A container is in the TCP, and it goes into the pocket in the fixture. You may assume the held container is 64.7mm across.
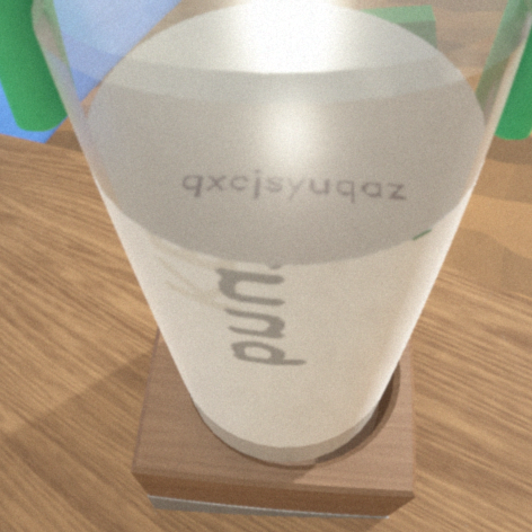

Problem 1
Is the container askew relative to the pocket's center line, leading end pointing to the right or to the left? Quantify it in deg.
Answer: Right, 4°

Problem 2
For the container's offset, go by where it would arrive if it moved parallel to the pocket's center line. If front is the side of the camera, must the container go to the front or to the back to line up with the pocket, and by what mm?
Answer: To the back, 6.1 mm.

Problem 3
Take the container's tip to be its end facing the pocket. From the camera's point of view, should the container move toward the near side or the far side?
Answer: Toward the far side.

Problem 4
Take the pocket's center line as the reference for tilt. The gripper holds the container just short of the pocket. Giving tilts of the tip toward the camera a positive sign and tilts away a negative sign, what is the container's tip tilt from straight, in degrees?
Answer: -3°

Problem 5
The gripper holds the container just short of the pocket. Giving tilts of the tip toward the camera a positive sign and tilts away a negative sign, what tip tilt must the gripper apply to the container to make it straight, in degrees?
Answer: +3°
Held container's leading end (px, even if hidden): (286, 367)
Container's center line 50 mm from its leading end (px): (286, 290)
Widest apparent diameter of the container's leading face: 181 px
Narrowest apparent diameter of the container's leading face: 167 px
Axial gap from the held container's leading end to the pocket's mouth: 8.1 mm
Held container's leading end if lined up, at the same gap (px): (296, 352)
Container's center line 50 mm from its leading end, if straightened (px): (301, 283)
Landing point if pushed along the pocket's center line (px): (284, 377)
